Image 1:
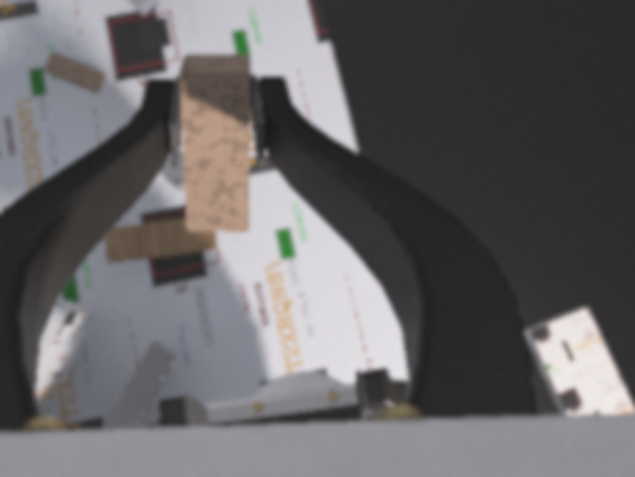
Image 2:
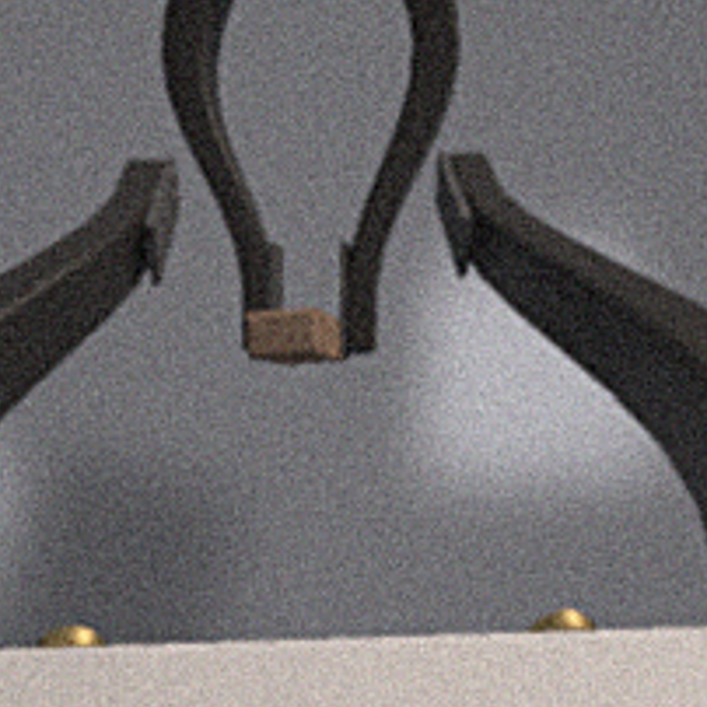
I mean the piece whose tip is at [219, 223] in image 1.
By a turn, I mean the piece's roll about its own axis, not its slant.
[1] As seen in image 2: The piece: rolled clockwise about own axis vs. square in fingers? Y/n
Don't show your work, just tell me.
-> no
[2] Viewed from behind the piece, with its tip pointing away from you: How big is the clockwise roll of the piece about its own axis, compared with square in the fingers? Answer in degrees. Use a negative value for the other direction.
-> 4
